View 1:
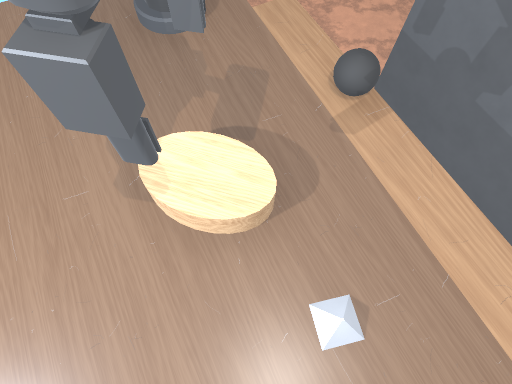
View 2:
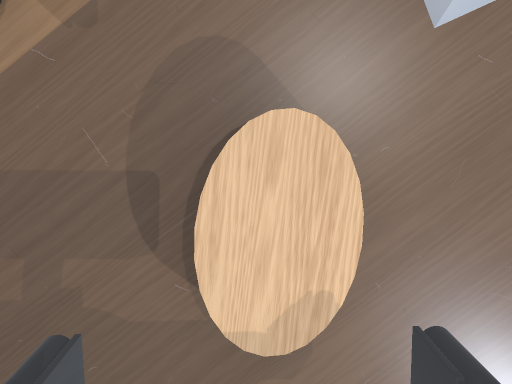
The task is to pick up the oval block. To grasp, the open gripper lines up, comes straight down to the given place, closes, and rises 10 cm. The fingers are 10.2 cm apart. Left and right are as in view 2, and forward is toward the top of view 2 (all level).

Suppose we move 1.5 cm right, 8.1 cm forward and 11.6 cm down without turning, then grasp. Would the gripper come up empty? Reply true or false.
true

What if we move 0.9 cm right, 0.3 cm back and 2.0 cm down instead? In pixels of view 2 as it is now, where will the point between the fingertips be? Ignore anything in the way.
(273, 344)
